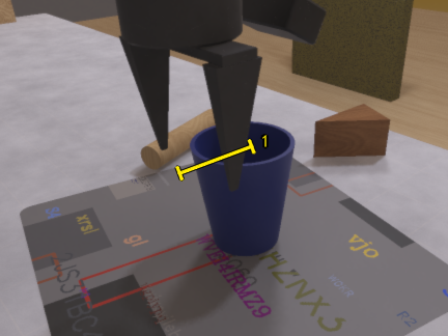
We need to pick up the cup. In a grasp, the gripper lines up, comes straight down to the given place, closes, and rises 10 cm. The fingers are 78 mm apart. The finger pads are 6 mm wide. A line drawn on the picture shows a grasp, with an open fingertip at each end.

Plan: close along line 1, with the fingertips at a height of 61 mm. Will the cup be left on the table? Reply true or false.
true
